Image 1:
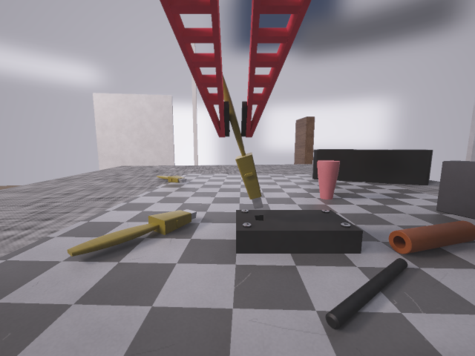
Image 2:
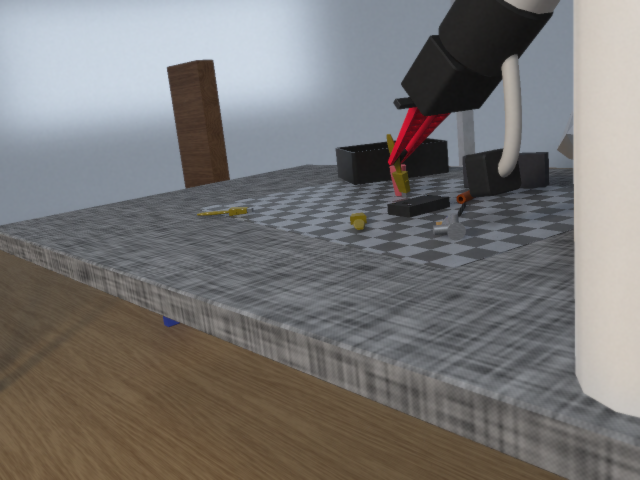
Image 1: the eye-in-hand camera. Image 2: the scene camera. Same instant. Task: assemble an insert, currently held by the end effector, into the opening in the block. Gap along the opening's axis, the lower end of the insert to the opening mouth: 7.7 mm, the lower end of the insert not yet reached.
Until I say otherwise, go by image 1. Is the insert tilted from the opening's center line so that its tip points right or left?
right
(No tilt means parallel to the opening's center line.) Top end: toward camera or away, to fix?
away
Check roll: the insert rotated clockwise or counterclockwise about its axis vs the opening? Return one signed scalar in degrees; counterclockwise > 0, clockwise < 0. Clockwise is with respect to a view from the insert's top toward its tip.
-4
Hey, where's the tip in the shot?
(258, 205)
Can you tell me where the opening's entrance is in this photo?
(259, 217)
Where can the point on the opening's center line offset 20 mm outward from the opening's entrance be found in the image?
(260, 182)
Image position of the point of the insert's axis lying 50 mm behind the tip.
(232, 115)
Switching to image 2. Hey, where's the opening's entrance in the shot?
(406, 203)
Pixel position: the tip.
(406, 196)
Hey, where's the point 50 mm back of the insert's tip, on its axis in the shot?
(394, 154)
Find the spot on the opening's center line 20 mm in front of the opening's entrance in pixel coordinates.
(404, 185)
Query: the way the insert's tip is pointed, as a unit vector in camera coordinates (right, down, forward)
[0.31, 0.86, 0.40]
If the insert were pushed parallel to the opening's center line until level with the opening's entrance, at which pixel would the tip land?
(406, 203)
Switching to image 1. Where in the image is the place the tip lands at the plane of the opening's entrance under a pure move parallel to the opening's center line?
(258, 219)
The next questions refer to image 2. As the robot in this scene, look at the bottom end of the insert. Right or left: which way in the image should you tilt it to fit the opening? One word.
left
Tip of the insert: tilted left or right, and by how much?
Right by 11°
